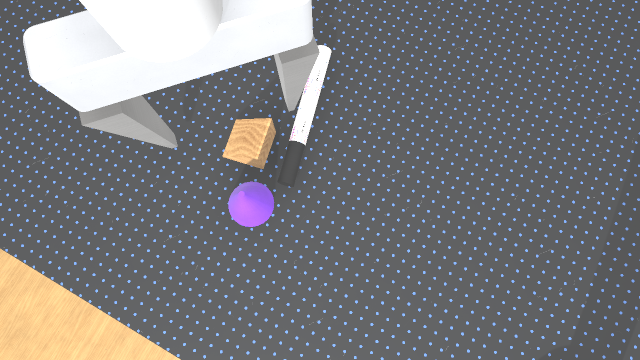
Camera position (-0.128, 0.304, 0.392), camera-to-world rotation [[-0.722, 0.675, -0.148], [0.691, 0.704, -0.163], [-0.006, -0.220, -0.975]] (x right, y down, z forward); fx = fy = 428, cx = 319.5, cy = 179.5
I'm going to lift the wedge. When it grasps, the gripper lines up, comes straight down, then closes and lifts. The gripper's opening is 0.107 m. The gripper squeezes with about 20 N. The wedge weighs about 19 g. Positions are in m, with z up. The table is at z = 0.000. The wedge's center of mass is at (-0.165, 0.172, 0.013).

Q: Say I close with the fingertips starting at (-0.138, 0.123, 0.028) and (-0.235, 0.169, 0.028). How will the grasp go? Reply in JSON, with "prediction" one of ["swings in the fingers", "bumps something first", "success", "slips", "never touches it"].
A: {"prediction": "never touches it"}
